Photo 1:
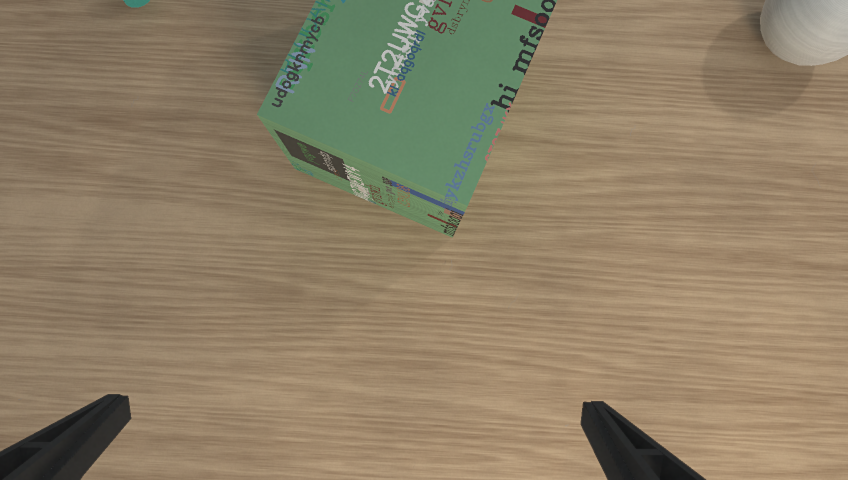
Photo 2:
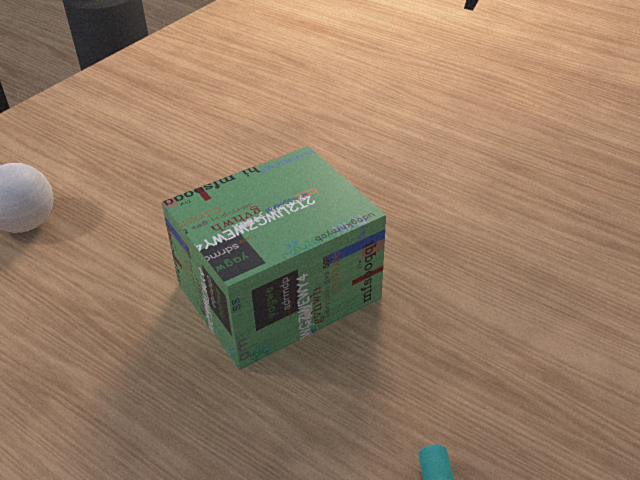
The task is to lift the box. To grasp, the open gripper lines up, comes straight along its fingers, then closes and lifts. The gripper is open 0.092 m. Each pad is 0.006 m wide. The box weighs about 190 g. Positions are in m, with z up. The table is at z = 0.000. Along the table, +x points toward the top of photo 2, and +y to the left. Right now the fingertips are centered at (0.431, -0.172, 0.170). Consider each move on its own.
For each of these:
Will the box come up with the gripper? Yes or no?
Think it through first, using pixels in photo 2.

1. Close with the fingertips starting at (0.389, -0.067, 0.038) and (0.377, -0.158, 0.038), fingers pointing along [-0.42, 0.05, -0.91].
Open fingertips: (251, 194) and (377, 202)
Their height above the table: 0.038 m
Way in: clear.
The fingers overlap it by 0.032 m from their tips.
They meet a corner or a slope.
That's too steep for friction to hold.
Answer: No

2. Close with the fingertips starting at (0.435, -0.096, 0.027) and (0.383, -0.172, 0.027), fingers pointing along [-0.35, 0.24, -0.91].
Open fingertips: (293, 168) and (394, 209)
Their height above the table: 0.027 m
Way in: clear.
Between the pads: nothing. They close 0.025 m to the side of it.
Answer: No
